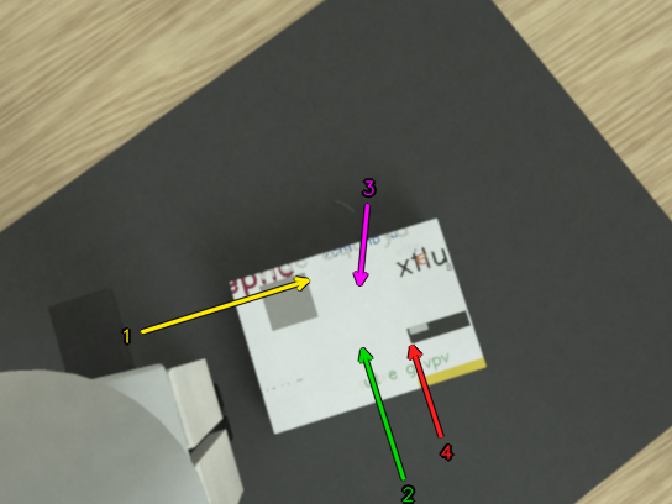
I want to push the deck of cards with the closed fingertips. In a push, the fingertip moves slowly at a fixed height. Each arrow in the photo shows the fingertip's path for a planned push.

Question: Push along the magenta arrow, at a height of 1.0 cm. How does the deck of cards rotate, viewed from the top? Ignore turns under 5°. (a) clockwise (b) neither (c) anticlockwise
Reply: b

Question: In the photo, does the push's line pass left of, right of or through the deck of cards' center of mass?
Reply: Through it

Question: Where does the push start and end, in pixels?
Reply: From [367, 205] to [359, 283]
